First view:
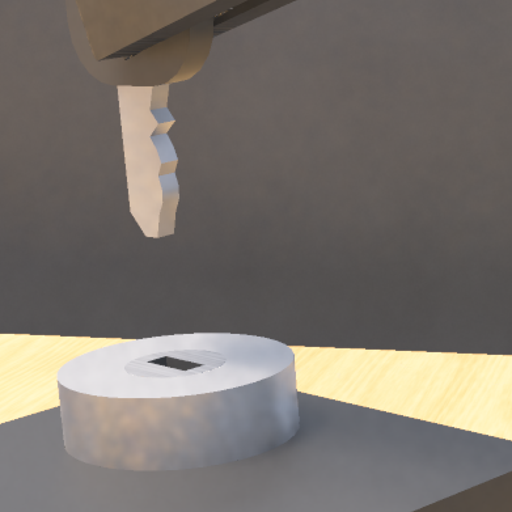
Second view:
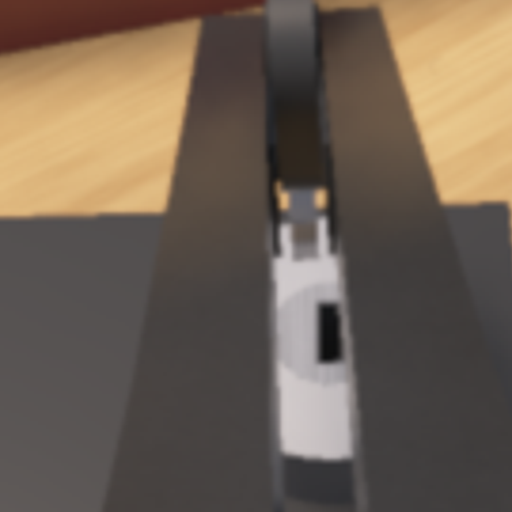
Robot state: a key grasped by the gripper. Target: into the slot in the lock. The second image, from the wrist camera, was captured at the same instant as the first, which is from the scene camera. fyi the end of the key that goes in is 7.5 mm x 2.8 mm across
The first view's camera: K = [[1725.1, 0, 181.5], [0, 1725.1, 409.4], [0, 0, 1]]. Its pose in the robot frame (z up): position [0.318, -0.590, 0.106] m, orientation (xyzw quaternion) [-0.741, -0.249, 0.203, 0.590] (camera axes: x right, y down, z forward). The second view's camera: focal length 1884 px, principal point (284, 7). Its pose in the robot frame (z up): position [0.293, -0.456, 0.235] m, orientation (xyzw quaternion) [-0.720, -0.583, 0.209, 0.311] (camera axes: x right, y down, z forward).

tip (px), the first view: (160, 235)
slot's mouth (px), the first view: (175, 363)
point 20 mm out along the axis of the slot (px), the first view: (161, 213)
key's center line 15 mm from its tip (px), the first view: (148, 116)
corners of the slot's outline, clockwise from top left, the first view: (146, 362), (166, 356), (205, 365), (184, 371)
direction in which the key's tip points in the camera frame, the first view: [0.10, 0.96, 0.28]
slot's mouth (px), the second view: (331, 332)
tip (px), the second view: (305, 251)
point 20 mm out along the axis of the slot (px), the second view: (327, 220)
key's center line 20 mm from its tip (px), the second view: (297, 123)
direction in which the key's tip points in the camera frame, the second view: [0.05, 0.70, 0.71]
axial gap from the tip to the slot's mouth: 17.9 mm
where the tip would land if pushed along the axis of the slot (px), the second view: (311, 349)
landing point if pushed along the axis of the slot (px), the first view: (172, 370)
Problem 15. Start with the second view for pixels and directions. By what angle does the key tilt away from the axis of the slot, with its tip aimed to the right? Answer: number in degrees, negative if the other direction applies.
0.1
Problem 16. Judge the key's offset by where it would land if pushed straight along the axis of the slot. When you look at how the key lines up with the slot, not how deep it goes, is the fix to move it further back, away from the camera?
Yes
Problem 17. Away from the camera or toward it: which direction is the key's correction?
Away from the camera.
